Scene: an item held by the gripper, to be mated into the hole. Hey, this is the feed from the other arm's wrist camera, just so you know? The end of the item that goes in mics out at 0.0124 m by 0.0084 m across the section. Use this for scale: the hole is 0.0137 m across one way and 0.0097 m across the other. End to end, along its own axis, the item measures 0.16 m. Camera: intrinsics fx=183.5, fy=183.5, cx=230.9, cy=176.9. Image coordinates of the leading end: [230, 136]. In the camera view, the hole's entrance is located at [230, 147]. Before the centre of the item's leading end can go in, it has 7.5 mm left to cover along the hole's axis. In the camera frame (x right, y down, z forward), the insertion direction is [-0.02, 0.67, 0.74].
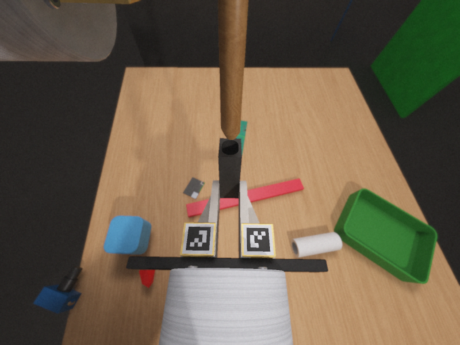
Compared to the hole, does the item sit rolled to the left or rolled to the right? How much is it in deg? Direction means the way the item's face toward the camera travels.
28° right
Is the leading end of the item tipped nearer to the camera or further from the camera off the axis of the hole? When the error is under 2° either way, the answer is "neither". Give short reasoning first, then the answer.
Leading end at [230, 136]
30 mm back along its center line: [231, 75]
If it were straight, that would be at [231, 76]
The difference has a component of 1.2 px further from the camera
At about 0.86 px/mm, that's 1.2 / 0.86 = 1.4 mm
Its rear end leans asin(1.4 / 30) = 3° that way, so its leading end points nearer to the camera
Answer: Nearer
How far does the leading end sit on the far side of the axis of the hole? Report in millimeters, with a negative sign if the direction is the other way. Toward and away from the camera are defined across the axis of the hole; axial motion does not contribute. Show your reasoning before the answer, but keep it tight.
Leading end at [230, 136], hole at [230, 147]
Gap along the axis ≈ 7.5 mm
Pushed straight in, it lands at [229, 147]
Its miss has a component of 0.0 px further from the camera
Scale that way ≈ 1.1 px/mm
Offset = 0.0 / 1.1 = 0.0 mm
Answer: 0.0
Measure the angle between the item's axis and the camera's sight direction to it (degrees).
58
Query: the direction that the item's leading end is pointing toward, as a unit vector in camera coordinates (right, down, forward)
[-0.02, 0.71, 0.71]
